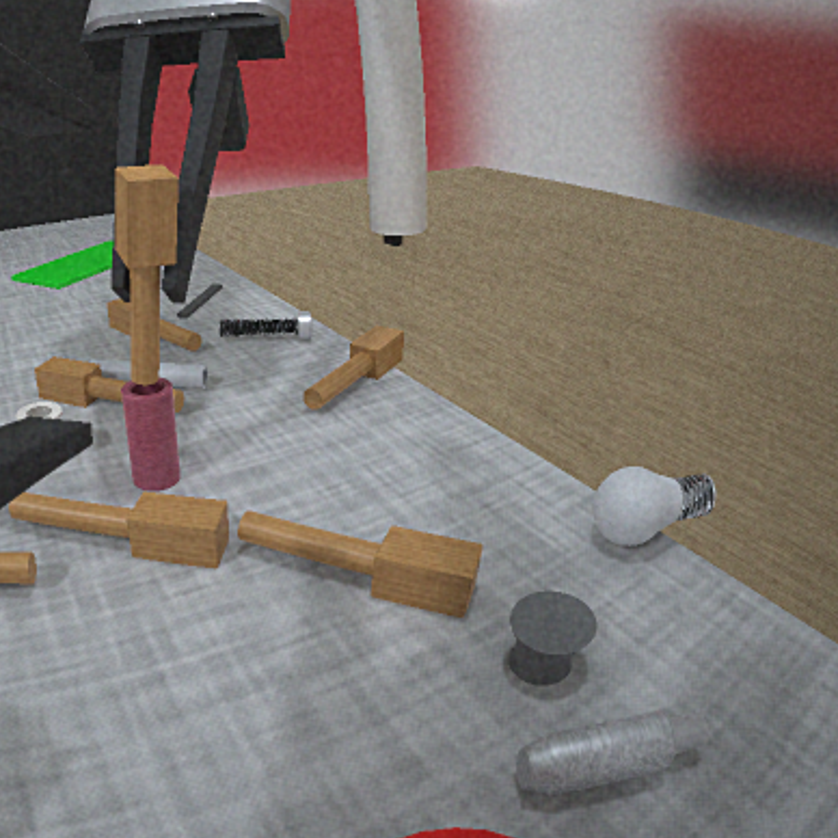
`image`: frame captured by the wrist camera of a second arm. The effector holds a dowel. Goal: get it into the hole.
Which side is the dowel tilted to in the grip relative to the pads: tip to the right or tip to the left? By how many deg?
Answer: 7° left
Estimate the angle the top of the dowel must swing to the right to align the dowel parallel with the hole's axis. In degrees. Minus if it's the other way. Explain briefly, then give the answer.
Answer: Tip at (145, 377)
50 mm back along its center line: (145, 263)
If it were straight, that would be at (133, 258)
The difference has a component of 11.6 px to the right
At about 2.64 px/mm, that's 11.6 / 2.64 = 4.4 mm
Its top leans asin(4.4 / 50) = 5° that way, so its tip points to the left
Final answer: -5
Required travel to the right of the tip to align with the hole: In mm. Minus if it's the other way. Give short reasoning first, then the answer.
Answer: Tip at (145, 377), hole at (146, 386)
Gap along the axis ≈ 4.7 mm
Pushed straight in, it lands at (146, 387)
Its miss has a component of 0.6 px to the left
Scale that way ≈ 2.44 px/mm
Offset = 0.6 / 2.44 = 0.2 mm
Final answer: 0.2
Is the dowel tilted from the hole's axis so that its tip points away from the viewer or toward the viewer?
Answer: Away
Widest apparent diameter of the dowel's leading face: 28 px
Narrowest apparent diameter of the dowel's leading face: 15 px
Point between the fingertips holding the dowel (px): (148, 295)
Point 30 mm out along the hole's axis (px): (139, 318)
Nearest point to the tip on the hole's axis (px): (145, 376)
